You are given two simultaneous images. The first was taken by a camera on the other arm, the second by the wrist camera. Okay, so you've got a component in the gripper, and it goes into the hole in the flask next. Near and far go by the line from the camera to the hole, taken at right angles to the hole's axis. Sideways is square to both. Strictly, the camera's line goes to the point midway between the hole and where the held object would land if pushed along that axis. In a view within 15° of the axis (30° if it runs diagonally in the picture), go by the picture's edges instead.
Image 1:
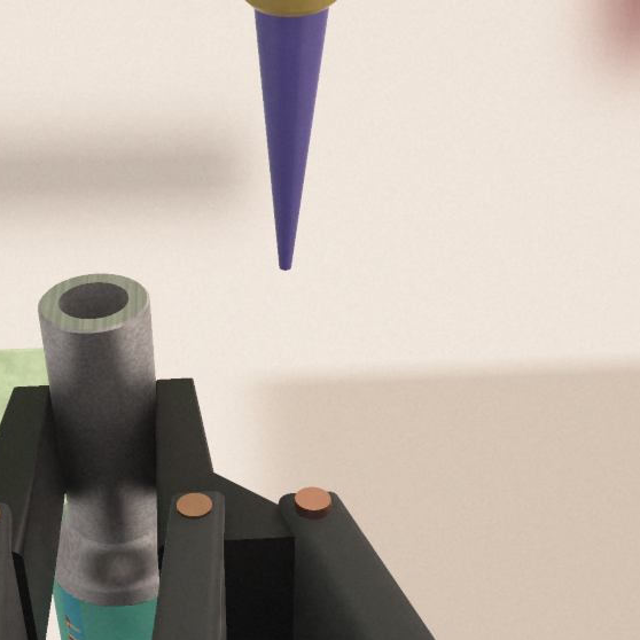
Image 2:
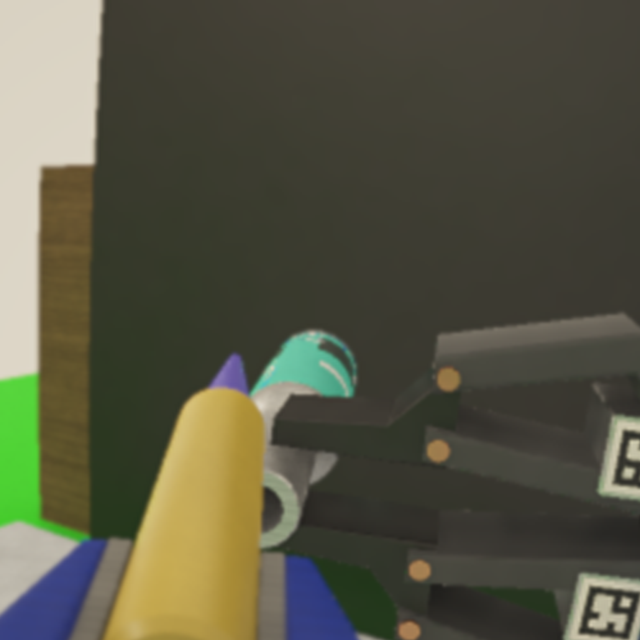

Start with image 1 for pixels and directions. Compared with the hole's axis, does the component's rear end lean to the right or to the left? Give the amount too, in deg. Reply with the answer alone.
left, 0.7 deg
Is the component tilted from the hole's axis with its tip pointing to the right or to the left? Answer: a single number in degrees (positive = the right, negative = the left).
0.7
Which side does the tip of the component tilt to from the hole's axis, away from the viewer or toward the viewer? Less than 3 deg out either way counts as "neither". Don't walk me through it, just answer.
away
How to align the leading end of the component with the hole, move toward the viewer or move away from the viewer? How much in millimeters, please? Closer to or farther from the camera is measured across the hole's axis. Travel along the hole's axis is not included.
toward, 7.1 mm
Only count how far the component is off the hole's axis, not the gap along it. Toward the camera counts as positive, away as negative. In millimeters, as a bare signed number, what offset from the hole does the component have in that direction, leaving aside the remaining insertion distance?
-7.1
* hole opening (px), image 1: (93, 300)
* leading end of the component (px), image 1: (285, 266)
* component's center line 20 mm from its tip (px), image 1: (287, 154)
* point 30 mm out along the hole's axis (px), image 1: (72, 107)
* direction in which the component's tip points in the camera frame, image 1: [0.06, 0.75, 0.66]
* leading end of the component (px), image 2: (235, 359)
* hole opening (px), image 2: (257, 509)
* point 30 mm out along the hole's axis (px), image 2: (230, 573)
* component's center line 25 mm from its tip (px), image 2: (228, 395)
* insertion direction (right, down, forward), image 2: [0.13, -0.27, 0.95]
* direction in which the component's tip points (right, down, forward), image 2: [0.00, -0.30, 0.95]
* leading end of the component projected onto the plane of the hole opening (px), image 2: (235, 359)
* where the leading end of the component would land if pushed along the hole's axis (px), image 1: (285, 268)
